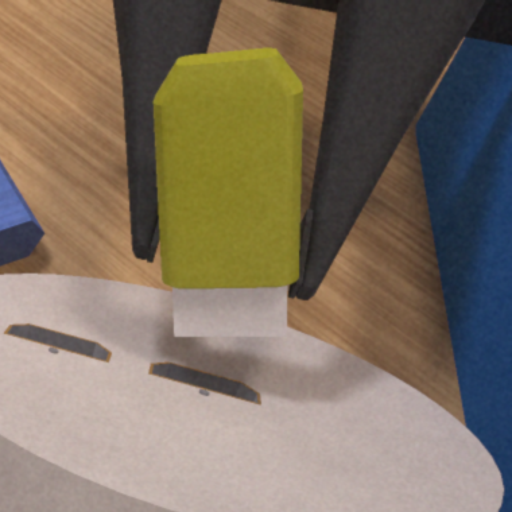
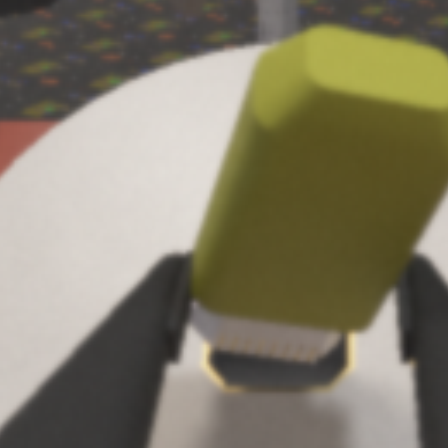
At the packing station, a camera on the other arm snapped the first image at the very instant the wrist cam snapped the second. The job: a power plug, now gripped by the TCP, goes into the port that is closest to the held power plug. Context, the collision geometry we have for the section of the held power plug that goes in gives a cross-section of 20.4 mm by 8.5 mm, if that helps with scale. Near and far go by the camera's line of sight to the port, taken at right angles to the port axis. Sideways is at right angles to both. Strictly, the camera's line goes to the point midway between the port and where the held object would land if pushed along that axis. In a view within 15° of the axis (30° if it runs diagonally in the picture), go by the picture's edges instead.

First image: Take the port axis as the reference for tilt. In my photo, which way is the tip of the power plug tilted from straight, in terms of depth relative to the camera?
Away from the camera
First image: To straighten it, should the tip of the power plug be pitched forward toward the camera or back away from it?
The tip should be pitched forward toward the camera.
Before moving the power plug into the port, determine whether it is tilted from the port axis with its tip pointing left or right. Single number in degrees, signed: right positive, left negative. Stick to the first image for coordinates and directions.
16
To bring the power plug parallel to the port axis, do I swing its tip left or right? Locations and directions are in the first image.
Left
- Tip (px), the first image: (229, 327)
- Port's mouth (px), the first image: (204, 380)
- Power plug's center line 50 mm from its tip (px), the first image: (226, 66)
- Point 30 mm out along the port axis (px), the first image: (249, 237)
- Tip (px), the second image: (263, 329)
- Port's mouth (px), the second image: (278, 358)
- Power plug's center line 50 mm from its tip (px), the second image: (376, 77)
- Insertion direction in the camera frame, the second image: [0.00, 0.51, 0.86]
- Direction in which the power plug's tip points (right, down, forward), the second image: [-0.29, 0.63, 0.72]
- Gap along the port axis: 12 mm
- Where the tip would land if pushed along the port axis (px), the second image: (268, 361)
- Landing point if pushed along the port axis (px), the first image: (212, 381)
